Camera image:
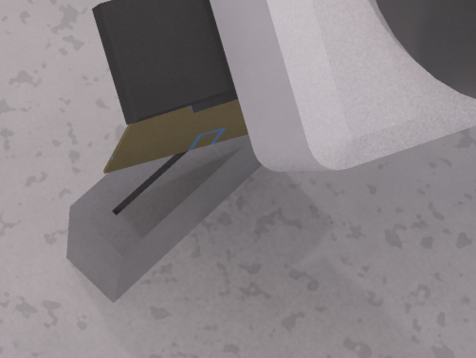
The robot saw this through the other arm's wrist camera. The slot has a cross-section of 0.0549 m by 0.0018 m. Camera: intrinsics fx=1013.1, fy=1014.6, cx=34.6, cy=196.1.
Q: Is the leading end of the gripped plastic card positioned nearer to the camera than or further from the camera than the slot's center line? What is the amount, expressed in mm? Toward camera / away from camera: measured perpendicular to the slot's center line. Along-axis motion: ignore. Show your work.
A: Leading end at (195,147), slot at (185,149)
Gap along the axis ≈ 4.9 mm
Pushed straight in, it lands at (193,155)
Its miss has a component of 3.9 px nearer to the camera
Scale that way ≈ 3.25 px/mm
Offset = 3.9 / 3.25 = 1.2 mm
Answer: Nearer, 1.2 mm
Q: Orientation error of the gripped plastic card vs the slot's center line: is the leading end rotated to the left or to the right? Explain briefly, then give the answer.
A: Leading end at (195,147)
20 mm back along its center line: (220,112)
If it were straight, that would be at (206,109)
The difference has a component of 13.8 px to the right
At about 4.07 px/mm, that's 13.8 / 4.07 = 3.4 mm
Its tail end leans asin(3.4 / 20) = 10° that way, so its leading end points to the left
Answer: Left
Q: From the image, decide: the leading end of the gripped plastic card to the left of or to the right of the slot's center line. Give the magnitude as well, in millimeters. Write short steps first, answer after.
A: Leading end at (195,147), slot at (185,149)
Gap along the axis ≈ 4.9 mm
Pushed straight in, it lands at (193,155)
Its miss has a component of 9.4 px to the right
Scale that way ≈ 3.72 px/mm
Offset = 9.4 / 3.72 = 2.5 mm
Answer: Right, 2.5 mm
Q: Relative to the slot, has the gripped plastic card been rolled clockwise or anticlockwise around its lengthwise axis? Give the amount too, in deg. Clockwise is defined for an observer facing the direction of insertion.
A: Clockwise, 23°
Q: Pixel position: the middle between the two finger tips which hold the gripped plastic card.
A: (277,23)
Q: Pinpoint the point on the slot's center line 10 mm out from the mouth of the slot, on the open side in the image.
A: (190,131)
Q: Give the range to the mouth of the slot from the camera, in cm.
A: 27.8 cm
